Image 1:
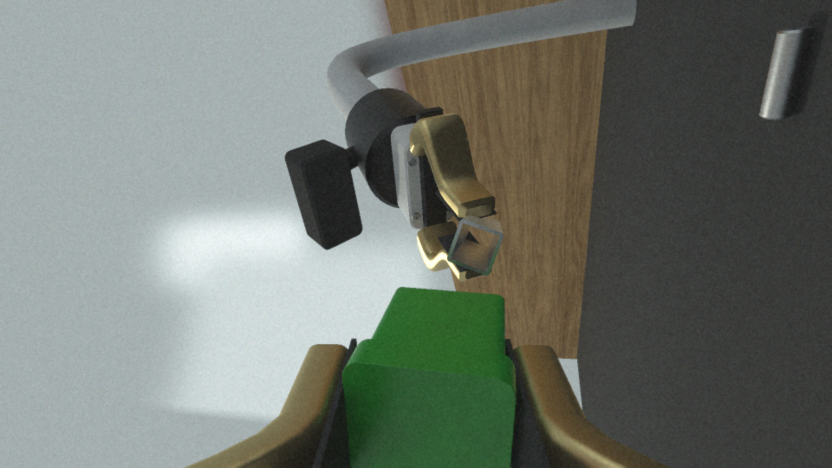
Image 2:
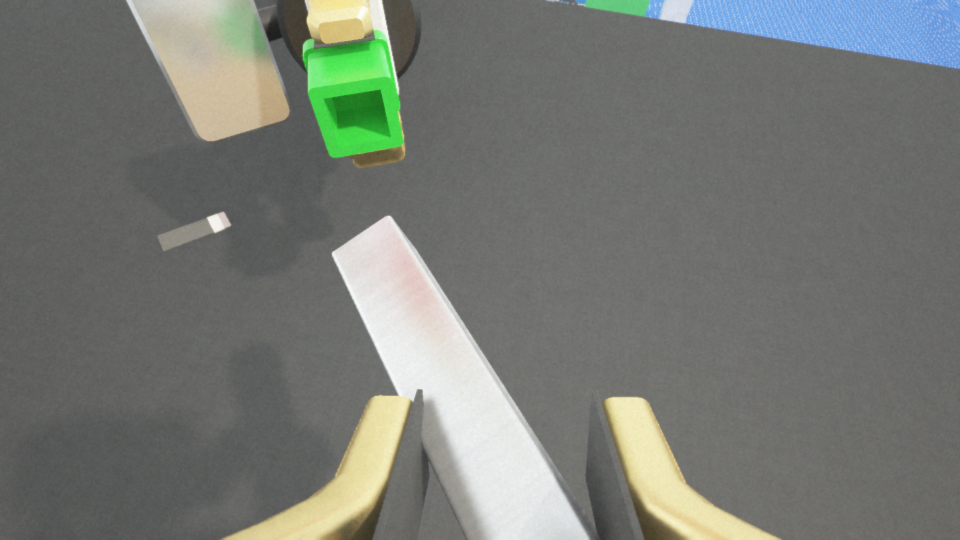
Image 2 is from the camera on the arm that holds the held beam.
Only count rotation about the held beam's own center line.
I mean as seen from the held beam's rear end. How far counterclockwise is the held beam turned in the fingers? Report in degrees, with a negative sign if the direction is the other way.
17.2
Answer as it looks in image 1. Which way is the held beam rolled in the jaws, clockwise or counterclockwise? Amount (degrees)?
17.2° clockwise
